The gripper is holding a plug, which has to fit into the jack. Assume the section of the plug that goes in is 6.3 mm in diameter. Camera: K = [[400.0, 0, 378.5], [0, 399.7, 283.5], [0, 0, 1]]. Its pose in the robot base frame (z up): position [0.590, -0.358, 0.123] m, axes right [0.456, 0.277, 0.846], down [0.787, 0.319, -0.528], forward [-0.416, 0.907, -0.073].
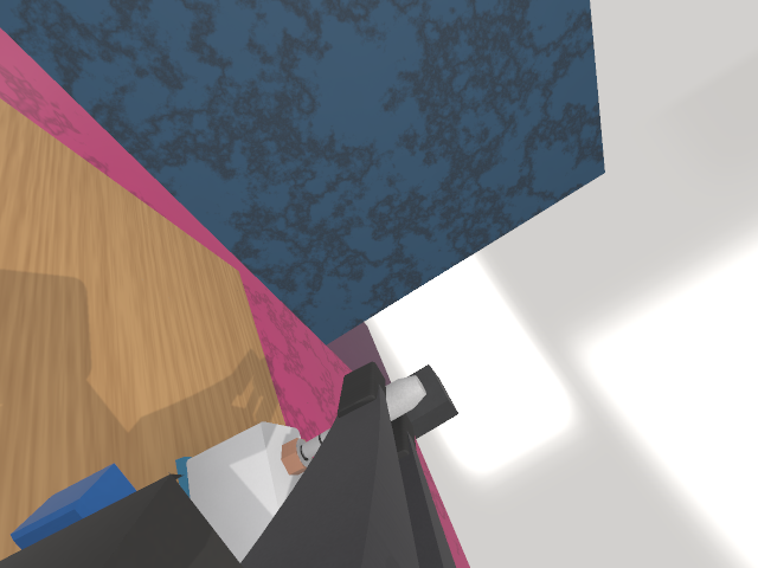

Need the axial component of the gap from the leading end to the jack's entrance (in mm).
1
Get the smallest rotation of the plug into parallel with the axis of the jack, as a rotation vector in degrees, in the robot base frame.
[0, 4, 0]
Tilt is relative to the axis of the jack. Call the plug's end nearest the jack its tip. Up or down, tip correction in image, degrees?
Up 4°
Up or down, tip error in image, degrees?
Down 4°
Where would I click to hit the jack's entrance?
(304, 452)
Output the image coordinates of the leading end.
(304, 452)
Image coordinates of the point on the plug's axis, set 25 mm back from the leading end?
(355, 422)
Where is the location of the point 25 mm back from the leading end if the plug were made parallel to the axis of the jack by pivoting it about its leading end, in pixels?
(357, 426)
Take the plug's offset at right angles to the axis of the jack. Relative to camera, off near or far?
Near
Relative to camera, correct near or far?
Far
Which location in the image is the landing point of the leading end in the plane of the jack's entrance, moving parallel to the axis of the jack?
(301, 453)
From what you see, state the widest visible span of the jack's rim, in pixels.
17
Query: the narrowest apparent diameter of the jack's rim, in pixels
7
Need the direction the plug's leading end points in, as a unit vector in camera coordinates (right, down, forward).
[-0.85, 0.52, 0.09]
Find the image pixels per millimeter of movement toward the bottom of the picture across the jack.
2.5
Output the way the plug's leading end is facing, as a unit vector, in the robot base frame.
[-0.01, 0.01, -1.00]
